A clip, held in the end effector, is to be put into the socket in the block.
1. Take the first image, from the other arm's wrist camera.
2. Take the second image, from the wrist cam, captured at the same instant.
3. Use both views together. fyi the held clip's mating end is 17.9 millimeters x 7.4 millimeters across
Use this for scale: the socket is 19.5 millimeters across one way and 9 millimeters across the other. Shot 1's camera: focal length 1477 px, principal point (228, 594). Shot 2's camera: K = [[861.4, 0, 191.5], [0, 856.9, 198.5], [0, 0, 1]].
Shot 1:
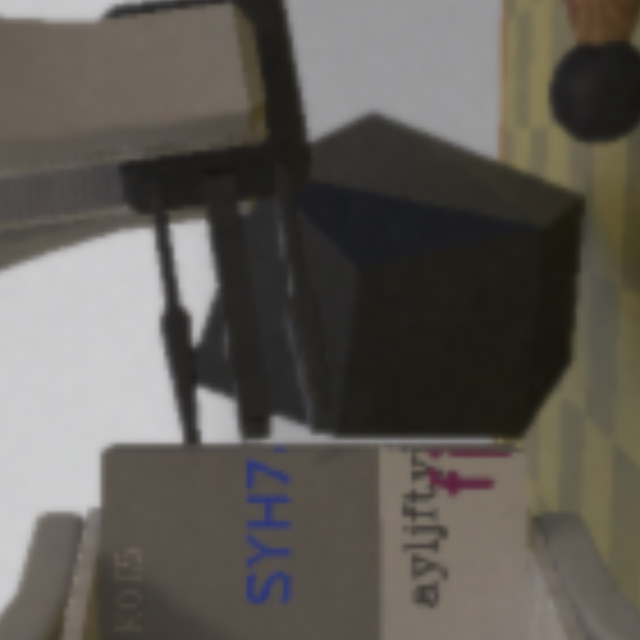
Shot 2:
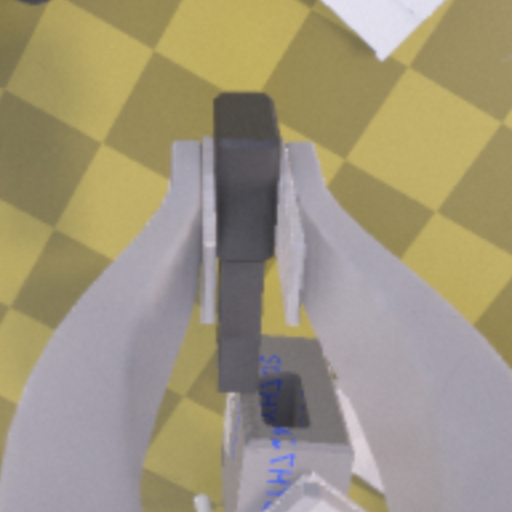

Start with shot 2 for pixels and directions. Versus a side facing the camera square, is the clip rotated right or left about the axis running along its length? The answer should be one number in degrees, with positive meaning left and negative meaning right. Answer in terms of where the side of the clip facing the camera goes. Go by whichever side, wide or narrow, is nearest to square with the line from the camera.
-4
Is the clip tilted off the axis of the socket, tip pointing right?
Yes
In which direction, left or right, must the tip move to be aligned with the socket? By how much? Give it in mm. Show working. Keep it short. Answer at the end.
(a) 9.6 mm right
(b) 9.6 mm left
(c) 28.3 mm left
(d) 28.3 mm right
Tip at (236, 364), socket at (282, 397)
Gap along the axis ≈ 6.4 mm
Pushed straight in, it lands at (232, 393)
Its miss has a component of 49.7 px left
Scale that way ≈ 5.17 px/mm
Offset = 49.7 / 5.17 = 9.6 mm
Final answer: a
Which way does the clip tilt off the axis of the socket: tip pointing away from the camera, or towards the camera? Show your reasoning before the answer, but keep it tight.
If it were straight, the clip would be seen about 59° from end-on
It's seen about 50° from end-on
Its tail end leans 59 - 50 = 9° towards the camera, so its tip points away from the camera
Final answer: Away
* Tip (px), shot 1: (256, 431)
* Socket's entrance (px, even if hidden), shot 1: (254, 468)
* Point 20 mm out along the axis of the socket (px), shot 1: (254, 283)
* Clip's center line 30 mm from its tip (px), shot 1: (218, 186)
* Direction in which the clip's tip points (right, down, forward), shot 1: [0.14, 0.97, -0.21]
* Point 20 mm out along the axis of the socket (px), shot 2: (295, 306)
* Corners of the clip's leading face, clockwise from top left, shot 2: (216, 338), (253, 339), (257, 393), (217, 393)
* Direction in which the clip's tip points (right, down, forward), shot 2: [-0.01, 0.88, 0.48]
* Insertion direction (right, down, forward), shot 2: [-0.08, 0.93, 0.35]
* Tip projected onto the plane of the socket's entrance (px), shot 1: (256, 488)
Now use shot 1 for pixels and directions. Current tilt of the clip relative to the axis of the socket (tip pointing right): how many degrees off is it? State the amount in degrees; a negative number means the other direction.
8
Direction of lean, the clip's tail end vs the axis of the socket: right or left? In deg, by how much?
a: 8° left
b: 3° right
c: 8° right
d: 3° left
a
